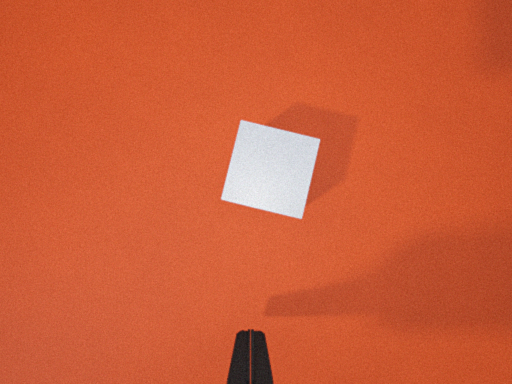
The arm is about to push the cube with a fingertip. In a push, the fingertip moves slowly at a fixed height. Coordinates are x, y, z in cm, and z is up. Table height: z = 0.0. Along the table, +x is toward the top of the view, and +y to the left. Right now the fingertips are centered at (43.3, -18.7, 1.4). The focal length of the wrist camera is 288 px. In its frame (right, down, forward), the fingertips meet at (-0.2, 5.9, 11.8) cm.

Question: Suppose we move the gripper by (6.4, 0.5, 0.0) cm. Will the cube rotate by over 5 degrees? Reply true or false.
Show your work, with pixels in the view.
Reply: The push goes from (250, 336) to (237, 179).
In the view, it goes mostly up.
The center of mass is at (268, 173).
The push's line passes left of the center of mass.
Pushing up, left of the center of mass, turns it clockwise.
Answer: true
